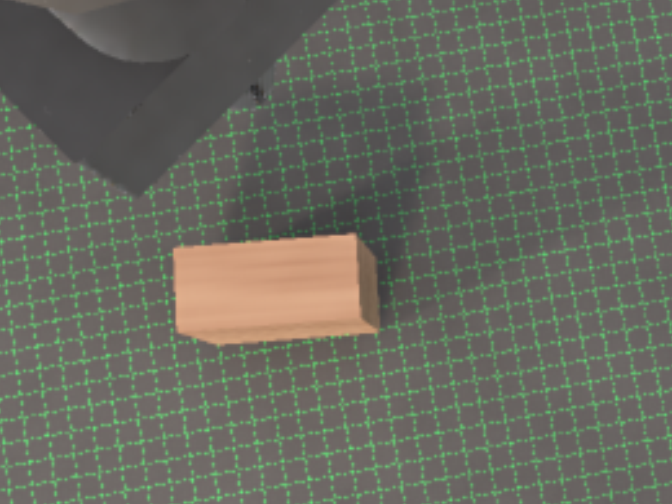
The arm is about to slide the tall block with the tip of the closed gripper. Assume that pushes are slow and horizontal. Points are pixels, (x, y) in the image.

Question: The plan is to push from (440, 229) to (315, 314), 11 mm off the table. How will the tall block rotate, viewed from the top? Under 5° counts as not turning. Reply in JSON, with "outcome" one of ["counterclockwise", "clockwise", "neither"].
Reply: {"outcome": "clockwise"}
